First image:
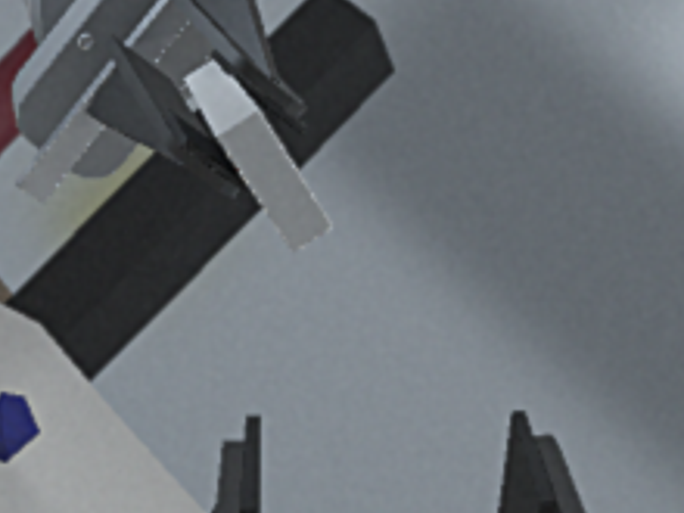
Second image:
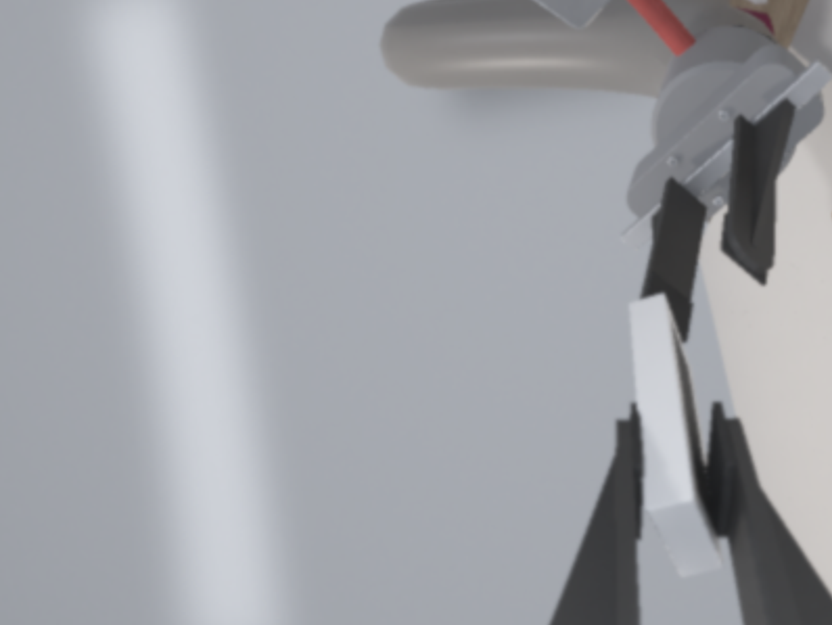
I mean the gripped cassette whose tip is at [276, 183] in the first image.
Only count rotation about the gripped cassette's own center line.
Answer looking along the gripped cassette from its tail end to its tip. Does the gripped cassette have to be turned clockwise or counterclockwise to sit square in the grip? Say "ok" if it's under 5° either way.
clockwise
